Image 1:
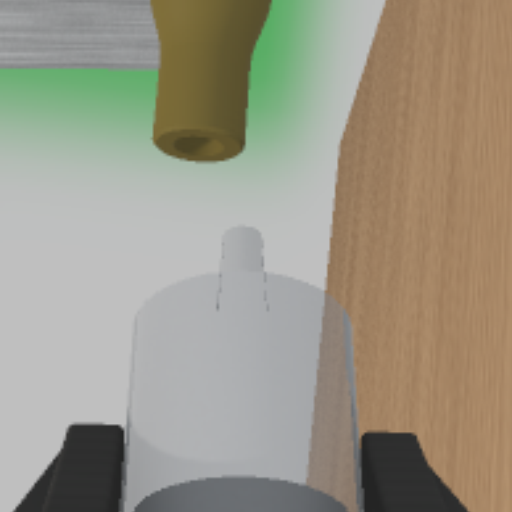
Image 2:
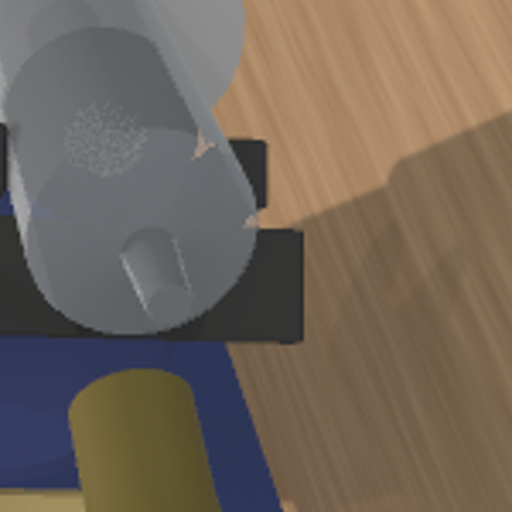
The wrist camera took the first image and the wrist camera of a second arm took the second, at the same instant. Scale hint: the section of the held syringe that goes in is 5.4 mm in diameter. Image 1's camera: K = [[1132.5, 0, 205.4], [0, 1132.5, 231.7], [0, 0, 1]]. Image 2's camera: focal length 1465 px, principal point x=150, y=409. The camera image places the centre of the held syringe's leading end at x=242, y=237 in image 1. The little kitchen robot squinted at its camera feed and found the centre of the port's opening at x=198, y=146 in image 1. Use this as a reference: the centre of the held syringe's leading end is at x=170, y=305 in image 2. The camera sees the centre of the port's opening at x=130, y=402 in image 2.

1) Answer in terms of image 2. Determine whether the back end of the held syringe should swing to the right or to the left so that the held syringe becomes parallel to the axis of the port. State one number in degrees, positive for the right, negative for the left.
4
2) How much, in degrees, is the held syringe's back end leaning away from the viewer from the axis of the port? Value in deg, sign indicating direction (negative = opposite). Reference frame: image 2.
19
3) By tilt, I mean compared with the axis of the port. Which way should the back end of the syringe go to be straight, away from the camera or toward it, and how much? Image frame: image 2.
Toward the camera, 19 degrees.
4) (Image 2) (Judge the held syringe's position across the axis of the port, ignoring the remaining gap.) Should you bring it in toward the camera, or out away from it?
In toward the camera
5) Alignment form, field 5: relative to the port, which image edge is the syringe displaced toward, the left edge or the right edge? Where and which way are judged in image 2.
Right edge
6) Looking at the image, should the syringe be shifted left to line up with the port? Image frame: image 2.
Yes
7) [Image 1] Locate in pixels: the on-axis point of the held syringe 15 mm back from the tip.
x=241, y=353
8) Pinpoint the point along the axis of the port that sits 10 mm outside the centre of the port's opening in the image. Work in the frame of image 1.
x=191, y=229
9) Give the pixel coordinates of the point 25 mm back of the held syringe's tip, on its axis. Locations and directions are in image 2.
x=119, y=176
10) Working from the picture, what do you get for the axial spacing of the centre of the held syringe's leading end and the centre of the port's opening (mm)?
10.7 mm
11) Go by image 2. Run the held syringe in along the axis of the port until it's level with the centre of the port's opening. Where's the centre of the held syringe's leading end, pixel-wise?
x=193, y=404
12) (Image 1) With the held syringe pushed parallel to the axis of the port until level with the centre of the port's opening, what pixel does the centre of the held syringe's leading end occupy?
x=248, y=148
